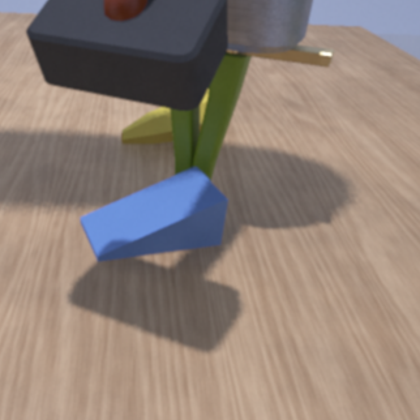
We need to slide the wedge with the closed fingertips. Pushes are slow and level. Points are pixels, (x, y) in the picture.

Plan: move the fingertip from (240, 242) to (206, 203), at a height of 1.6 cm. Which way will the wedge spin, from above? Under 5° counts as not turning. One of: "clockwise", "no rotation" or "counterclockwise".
counterclockwise
